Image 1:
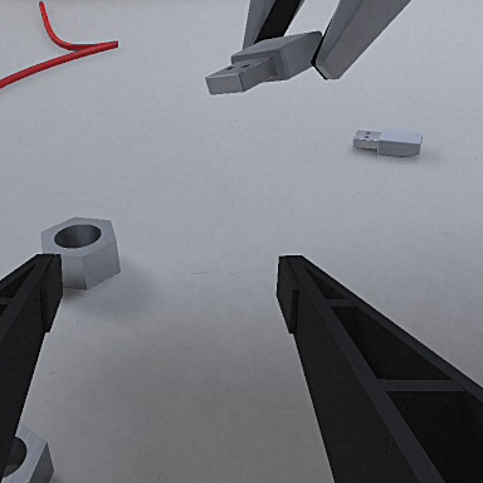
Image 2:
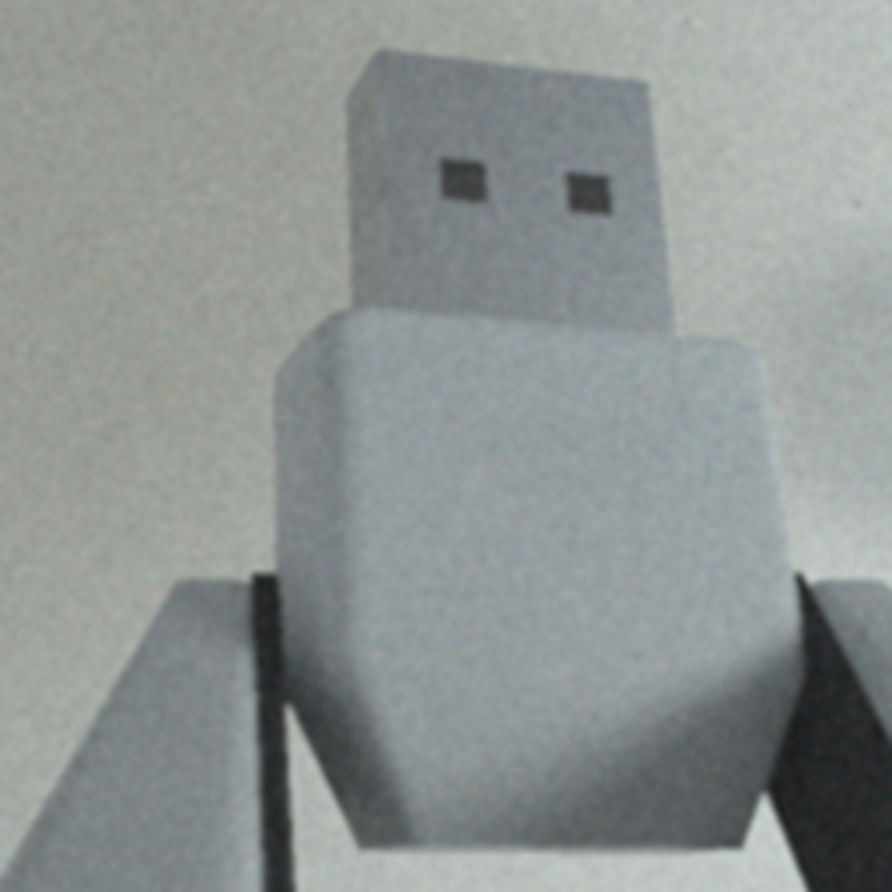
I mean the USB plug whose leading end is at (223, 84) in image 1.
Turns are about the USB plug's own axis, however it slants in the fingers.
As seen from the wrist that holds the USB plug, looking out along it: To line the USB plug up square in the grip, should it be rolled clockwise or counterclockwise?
Counterclockwise
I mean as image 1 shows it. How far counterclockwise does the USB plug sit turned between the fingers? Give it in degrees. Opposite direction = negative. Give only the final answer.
13
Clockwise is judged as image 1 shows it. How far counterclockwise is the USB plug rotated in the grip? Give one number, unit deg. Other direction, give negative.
13
